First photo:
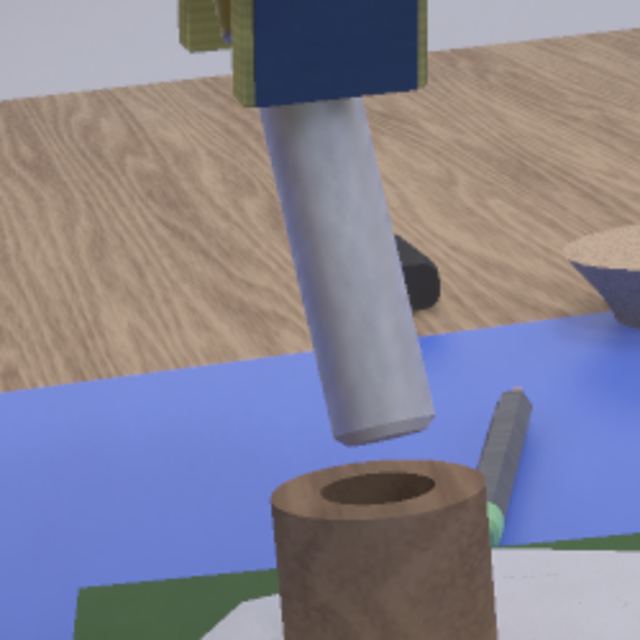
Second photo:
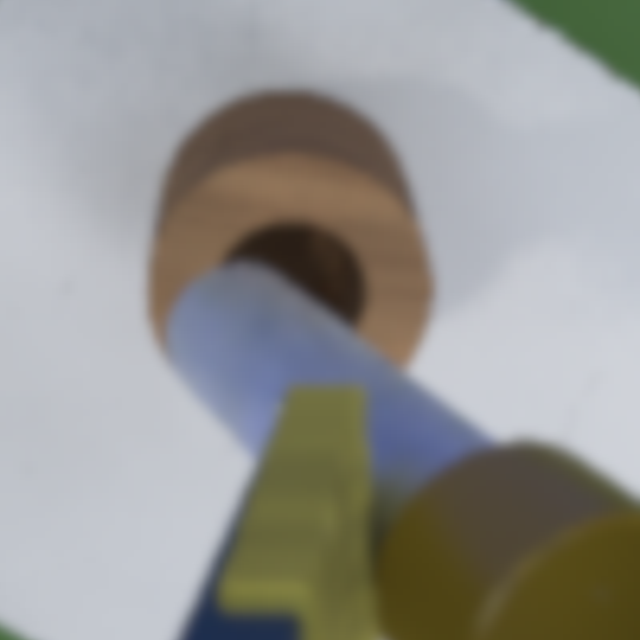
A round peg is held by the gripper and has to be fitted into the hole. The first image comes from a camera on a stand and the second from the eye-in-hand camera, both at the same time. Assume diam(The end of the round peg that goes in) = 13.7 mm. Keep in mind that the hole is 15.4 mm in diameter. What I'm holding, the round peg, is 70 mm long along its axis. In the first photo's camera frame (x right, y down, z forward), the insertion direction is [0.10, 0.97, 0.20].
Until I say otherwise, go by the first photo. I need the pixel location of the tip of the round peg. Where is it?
(387, 438)

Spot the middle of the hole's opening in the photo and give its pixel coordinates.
(377, 488)

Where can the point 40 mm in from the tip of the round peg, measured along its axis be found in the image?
(319, 143)

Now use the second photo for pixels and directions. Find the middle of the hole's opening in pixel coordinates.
(290, 294)

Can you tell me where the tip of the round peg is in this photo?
(230, 329)

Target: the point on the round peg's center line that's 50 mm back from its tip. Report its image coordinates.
(458, 533)

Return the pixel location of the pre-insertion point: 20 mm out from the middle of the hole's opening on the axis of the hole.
(295, 373)

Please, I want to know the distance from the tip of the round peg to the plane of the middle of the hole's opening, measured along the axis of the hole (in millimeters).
8.2 mm

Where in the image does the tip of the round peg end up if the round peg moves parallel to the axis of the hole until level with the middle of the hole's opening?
(231, 299)

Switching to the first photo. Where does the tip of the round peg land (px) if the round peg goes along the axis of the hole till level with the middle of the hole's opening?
(392, 498)

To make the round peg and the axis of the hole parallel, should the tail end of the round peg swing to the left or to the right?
Right

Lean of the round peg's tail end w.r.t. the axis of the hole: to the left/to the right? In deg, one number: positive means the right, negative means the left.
-8

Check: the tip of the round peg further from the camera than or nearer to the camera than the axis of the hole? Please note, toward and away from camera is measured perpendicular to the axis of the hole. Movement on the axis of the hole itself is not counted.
Nearer

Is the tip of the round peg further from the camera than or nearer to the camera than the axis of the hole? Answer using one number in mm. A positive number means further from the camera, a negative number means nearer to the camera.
-5.6

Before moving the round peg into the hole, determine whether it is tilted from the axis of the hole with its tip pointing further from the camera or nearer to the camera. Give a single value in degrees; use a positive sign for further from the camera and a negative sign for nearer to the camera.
-18

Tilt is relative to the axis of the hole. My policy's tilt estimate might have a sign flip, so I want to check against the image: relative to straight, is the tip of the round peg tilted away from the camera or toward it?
The tip is tilted toward the camera.
